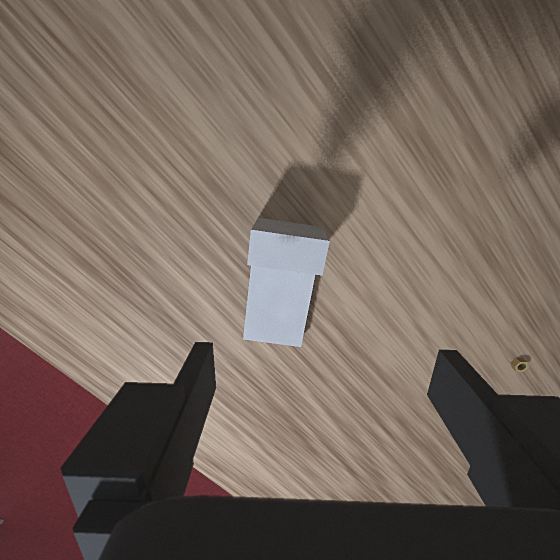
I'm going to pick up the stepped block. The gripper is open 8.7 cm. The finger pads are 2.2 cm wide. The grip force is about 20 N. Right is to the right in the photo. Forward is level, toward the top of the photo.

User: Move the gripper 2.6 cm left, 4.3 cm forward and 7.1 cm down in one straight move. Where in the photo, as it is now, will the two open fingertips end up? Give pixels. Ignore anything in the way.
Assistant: (193, 225) and (343, 228)

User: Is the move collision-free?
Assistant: Yes

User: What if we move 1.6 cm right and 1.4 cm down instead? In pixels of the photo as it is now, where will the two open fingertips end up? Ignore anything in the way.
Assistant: (258, 345) and (454, 351)

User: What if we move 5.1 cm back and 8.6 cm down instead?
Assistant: (247, 346) and (364, 350)

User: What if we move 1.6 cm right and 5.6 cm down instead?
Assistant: (264, 303) and (413, 307)

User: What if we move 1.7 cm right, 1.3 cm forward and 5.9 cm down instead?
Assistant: (266, 280) and (417, 284)
